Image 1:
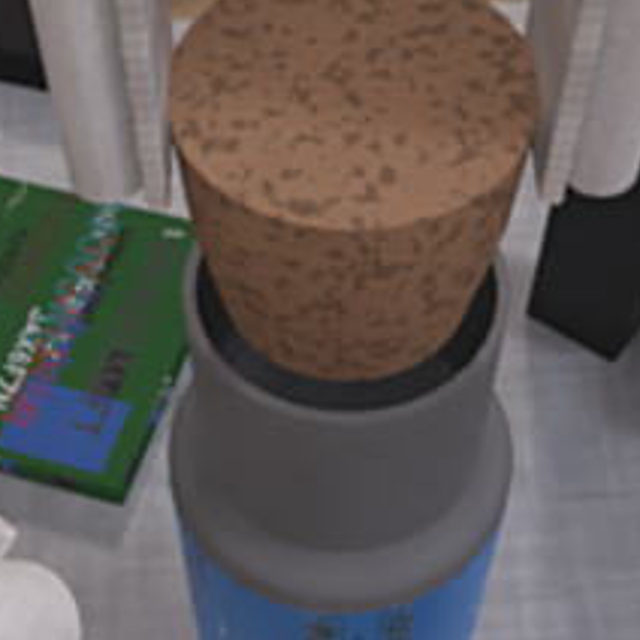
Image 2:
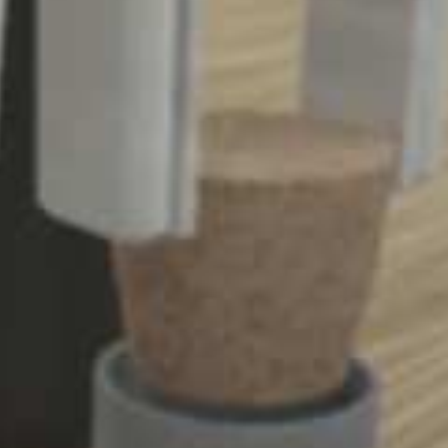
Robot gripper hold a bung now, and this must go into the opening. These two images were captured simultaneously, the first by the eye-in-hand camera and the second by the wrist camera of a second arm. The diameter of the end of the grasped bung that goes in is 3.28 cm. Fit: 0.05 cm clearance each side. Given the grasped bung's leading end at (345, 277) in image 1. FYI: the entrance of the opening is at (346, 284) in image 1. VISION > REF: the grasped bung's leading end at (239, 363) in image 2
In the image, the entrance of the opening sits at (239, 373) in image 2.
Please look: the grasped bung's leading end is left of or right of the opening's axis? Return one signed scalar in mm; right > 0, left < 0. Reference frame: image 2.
0.0
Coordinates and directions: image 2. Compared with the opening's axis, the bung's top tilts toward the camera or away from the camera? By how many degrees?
0°
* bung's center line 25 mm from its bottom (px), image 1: (351, 112)
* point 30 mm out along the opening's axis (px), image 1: (353, 83)
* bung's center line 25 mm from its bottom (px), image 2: (249, 170)
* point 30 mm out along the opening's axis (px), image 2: (252, 140)
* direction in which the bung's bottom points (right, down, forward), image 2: [-0.05, 0.91, 0.41]
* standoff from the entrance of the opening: 1.4 mm
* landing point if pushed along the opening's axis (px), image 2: (239, 373)
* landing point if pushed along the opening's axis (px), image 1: (345, 285)
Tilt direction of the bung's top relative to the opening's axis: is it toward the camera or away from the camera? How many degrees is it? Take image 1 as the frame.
0°
